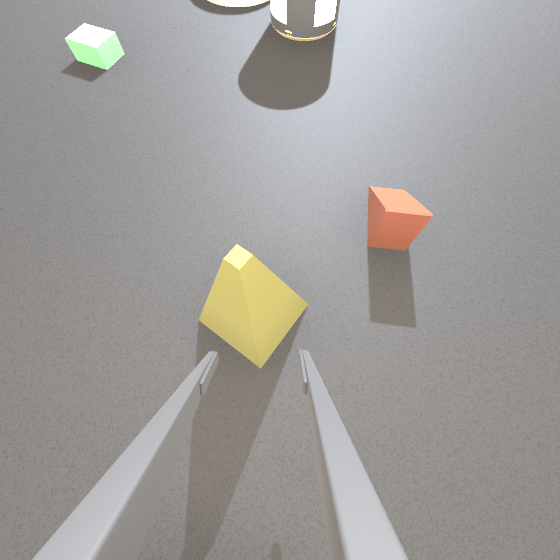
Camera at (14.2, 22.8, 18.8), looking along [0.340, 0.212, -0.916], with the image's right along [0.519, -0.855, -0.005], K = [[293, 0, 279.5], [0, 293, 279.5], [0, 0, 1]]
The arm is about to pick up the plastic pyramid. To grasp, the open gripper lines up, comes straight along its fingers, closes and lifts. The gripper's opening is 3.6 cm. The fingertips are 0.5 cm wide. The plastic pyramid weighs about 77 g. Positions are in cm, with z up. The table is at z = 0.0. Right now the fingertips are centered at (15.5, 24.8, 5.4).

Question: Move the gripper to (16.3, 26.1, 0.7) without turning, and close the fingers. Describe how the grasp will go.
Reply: It slips out as the fingers close.

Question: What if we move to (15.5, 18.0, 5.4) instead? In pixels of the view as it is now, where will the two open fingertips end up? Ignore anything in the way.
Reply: (355, 444) and (445, 443)

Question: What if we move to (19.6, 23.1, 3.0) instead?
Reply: (294, 315) and (358, 314)

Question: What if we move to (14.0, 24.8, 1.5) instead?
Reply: (216, 391) and (281, 390)

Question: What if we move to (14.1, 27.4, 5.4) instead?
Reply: (154, 352) and (233, 351)

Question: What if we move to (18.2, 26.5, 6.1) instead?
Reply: (220, 284) and (296, 283)

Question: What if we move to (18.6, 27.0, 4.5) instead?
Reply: (223, 285) and (291, 284)

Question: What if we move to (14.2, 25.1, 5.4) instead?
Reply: (195, 378) and (278, 377)
